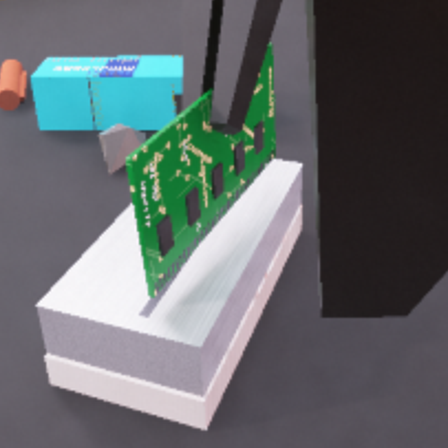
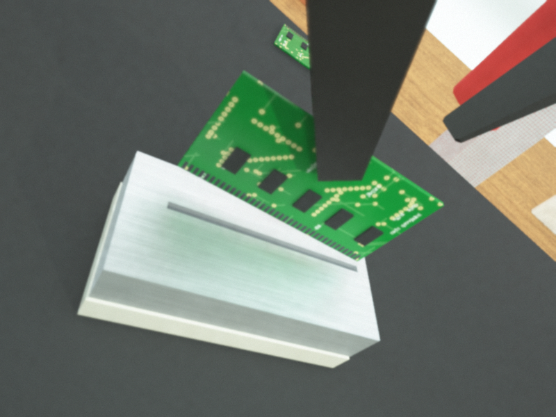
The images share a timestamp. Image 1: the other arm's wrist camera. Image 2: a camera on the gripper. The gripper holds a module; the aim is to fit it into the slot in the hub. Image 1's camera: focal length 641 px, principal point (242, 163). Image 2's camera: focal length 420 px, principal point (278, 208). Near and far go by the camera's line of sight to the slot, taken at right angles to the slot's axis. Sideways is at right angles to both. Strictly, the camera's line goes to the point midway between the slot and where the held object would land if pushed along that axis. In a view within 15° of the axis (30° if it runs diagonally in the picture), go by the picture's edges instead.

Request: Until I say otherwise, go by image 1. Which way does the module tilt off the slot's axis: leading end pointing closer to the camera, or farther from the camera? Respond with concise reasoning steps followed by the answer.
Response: If it were straight, the module would be seen about 57° from end-on
It's seen about 55° from end-on
Its back end leans 57 - 55 = 2° closer to the camera, so its leading end points farther from the camera
=> farther
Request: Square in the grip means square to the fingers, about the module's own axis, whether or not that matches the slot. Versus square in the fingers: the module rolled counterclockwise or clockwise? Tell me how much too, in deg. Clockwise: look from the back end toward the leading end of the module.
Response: clockwise, 7 degrees
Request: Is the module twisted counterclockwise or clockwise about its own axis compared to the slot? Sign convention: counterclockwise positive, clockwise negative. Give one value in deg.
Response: -7
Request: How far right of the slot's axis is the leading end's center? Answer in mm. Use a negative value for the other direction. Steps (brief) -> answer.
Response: Leading end at (221, 216), slot at (201, 233)
Gap along the axis ≈ 5.9 mm
Pushed straight in, it lands at (222, 232)
Its miss has a component of 20.2 px right
Scale that way ≈ 3.25 px/mm
Offset = 20.2 / 3.25 = 6.2 mm
=> 6.2
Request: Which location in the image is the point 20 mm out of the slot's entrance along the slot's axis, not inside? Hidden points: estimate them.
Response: (199, 176)
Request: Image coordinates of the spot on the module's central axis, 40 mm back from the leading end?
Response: (211, 96)
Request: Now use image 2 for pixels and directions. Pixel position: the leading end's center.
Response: (275, 217)
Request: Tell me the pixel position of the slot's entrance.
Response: (272, 240)
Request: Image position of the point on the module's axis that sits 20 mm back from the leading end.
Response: (309, 186)
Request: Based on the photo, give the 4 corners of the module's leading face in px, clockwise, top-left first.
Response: (183, 165), (353, 257), (353, 260), (181, 169)
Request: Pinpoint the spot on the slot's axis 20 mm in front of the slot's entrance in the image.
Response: (303, 209)
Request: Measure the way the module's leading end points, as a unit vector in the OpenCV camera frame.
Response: [-0.56, 0.52, 0.64]
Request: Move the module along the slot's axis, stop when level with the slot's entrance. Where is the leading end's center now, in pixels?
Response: (267, 225)
